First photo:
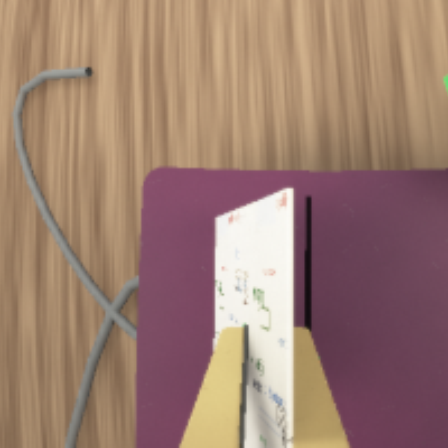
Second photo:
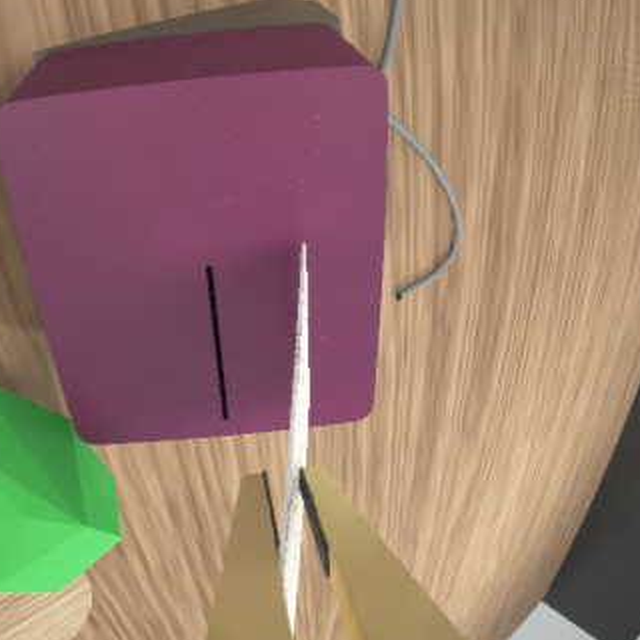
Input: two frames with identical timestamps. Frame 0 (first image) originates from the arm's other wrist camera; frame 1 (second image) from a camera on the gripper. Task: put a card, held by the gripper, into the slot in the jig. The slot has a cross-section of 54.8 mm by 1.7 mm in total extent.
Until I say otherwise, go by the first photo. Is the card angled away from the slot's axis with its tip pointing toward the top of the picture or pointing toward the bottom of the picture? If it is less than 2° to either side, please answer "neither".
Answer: neither

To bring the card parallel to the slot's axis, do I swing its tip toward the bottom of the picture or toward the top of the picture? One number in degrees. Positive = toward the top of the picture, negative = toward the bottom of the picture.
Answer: +1

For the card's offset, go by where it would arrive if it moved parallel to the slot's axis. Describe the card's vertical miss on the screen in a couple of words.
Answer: Too far down

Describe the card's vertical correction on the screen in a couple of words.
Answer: Move it up
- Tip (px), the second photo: (306, 329)
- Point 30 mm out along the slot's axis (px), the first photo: (317, 303)
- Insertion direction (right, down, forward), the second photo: [-0.03, -0.49, 0.87]
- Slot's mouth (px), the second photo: (218, 350)
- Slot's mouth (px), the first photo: (307, 295)
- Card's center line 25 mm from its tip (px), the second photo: (302, 395)
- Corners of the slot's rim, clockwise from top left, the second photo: (205, 268), (212, 267), (228, 418), (223, 418)
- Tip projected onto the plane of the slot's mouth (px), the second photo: (304, 323)

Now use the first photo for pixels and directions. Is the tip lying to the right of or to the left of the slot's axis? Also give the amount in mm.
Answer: 24.1 mm left

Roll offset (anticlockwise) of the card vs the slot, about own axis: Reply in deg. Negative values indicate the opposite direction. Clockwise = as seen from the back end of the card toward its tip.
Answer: +1

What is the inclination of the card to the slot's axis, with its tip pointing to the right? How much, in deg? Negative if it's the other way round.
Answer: -10

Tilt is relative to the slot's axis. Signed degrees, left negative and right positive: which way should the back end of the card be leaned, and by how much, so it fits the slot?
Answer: -10°
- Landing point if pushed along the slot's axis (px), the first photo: (216, 315)
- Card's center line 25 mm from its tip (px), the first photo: (230, 324)
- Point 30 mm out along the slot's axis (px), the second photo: (223, 428)
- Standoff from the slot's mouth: 2.6 mm
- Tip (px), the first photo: (216, 316)
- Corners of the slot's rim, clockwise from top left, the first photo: (305, 198), (311, 198), (310, 390), (303, 390)
